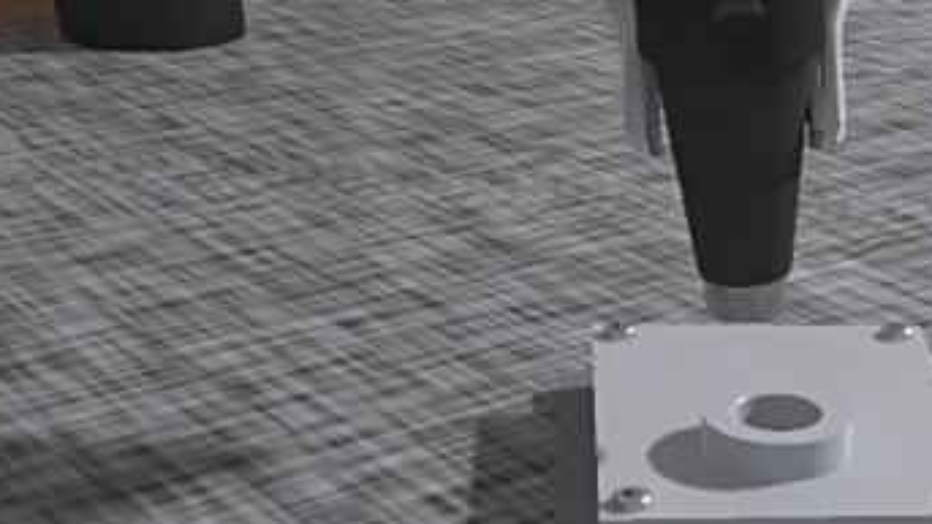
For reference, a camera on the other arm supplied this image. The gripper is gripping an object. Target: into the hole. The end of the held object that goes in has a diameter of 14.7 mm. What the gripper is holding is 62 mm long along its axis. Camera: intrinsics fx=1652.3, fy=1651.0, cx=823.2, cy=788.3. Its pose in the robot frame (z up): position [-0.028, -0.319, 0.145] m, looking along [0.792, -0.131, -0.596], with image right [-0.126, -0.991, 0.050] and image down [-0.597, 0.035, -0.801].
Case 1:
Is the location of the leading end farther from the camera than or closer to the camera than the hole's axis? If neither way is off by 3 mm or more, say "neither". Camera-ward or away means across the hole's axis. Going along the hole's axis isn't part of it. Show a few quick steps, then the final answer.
Leading end at [747, 306], hole at [777, 411]
Gap along the axis ≈ 15.6 mm
Pushed straight in, it lands at [745, 391]
Its miss has a component of 19.5 px farther from the camera
Scale that way ≈ 2.29 px/mm
Offset = 19.5 / 2.29 = 8.5 mm
Answer: farther

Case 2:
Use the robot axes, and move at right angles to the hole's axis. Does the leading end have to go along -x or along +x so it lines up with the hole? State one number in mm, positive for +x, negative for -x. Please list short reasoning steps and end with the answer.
Move right ≈ 5.8 mm, along [-0.11, -0.99, 0.00]
Move farther from the camera ≈ -8.5 mm, along [0.99, -0.11, 0.00]
x: 5.8 × -0.11 + -8.5 × 0.99 = -9.1 mm
Answer: -9.1

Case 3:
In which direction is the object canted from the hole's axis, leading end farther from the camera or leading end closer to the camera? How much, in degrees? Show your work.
Leading end at [747, 306]
30 mm back along its center line: [737, 131]
If it were straight, that would be at [751, 128]
The difference has a component of 3.2 px closer to the camera
At about 1.7 px/mm, that's 3.2 / 1.7 = 1.9 mm
Its back end leans asin(1.9 / 30) = 4° that way, so its leading end points farther from the camera
Answer: 4° farther

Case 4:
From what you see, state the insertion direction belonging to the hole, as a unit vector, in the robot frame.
[0.00, 0.00, -1.00]

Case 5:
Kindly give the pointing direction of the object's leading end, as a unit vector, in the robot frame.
[0.05, -0.08, -1.00]

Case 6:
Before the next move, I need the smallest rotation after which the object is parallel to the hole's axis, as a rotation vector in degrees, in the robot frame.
[5, 3, 0]

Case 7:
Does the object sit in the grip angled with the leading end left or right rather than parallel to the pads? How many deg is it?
2° right

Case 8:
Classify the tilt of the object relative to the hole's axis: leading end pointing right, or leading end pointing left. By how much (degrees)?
4° right

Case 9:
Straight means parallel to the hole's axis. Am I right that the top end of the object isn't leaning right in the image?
Yes

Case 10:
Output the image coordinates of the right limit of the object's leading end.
[786, 305]

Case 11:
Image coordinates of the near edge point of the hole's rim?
[777, 430]

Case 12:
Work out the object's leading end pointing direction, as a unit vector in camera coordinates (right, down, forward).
[0.02, 0.76, 0.65]

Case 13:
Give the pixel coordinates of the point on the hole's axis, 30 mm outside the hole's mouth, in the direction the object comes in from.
[783, 242]

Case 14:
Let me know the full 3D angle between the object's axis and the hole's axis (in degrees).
6
